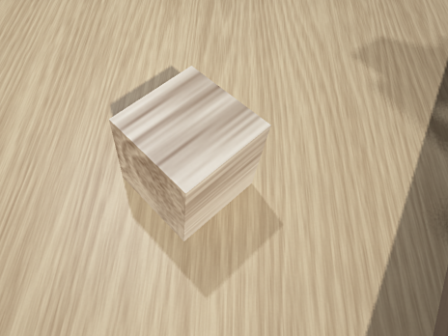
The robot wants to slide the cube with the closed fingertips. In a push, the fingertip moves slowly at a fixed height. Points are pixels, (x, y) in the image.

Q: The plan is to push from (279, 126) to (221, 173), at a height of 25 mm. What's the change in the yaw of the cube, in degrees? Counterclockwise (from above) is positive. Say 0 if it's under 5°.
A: -38
